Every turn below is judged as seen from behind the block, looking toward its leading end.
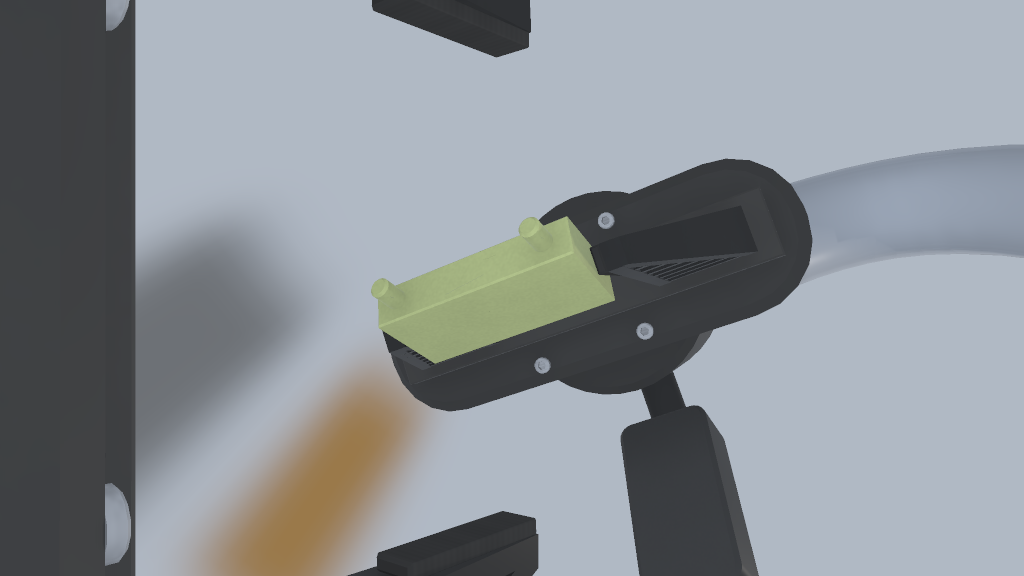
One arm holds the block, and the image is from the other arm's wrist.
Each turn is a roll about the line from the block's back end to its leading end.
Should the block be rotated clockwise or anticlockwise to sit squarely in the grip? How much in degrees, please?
0°
